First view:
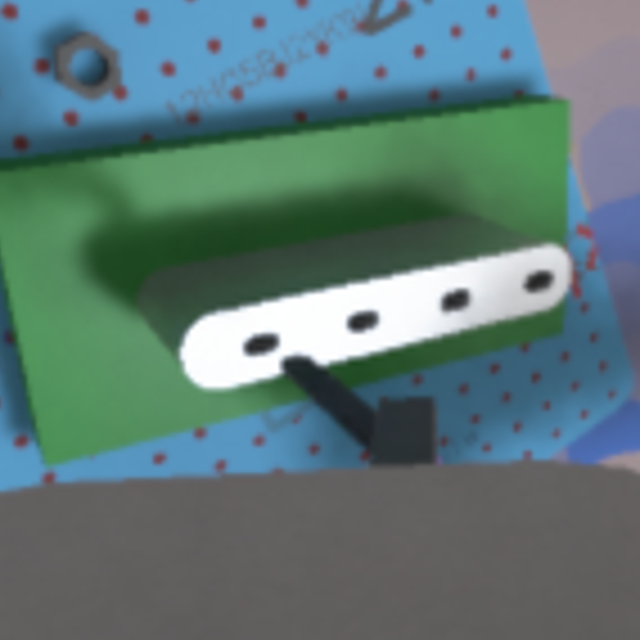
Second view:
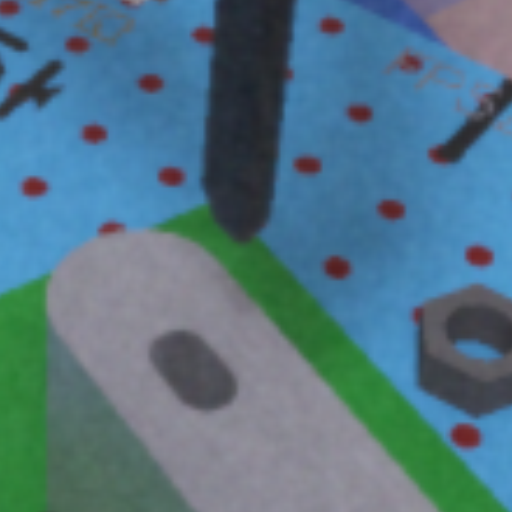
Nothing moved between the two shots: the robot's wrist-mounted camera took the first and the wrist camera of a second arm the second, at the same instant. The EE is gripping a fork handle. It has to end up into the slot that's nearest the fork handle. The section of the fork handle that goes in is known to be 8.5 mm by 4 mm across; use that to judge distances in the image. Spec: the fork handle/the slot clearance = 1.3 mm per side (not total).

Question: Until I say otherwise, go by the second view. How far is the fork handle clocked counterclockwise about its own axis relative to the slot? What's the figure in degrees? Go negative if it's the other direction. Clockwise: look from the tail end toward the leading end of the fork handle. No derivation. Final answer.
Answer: 1
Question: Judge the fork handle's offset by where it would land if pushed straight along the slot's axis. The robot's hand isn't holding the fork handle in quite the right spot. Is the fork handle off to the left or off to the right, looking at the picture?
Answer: It's off to the right.
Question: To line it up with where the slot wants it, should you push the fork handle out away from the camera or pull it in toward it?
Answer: Pull in
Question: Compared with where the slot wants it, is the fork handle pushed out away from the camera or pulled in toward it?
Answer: Pushed out
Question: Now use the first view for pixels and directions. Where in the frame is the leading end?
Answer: [290, 358]
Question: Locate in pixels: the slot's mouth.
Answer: [261, 344]
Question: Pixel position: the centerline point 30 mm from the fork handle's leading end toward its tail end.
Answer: [342, 404]
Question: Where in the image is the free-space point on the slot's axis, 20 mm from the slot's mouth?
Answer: [290, 370]
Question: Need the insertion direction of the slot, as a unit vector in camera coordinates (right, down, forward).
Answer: [-0.49, -0.33, 0.81]
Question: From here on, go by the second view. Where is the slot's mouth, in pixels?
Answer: [193, 370]
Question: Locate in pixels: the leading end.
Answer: [233, 226]
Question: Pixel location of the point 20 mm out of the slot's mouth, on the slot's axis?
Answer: [204, 237]
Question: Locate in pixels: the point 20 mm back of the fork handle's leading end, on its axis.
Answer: [248, 72]
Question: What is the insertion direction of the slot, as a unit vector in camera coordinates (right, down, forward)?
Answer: [0.02, 0.72, 0.70]
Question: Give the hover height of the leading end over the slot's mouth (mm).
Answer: 20.0 mm
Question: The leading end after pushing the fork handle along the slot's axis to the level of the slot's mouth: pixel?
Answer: [220, 358]
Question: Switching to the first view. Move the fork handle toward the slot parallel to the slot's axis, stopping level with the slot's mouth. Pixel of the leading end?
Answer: [261, 332]
